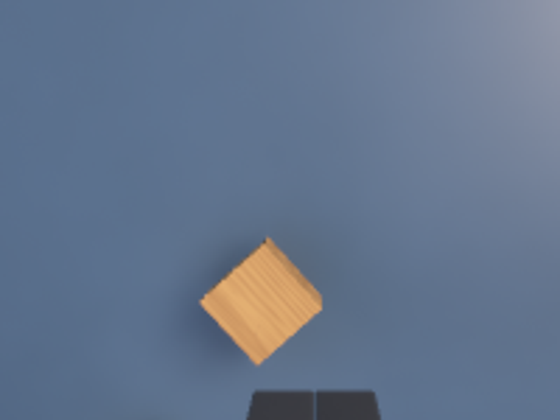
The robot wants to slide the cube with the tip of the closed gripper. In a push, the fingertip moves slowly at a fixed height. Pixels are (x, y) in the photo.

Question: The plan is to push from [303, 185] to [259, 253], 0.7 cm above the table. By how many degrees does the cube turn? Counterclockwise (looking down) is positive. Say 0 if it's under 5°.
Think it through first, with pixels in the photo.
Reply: In the photo, it goes mostly down.
The center of mass is at [263, 298].
The push's line passes left of the center of mass.
Pushing down, left of the center of mass, turns it counterclockwise.
Answer: 48
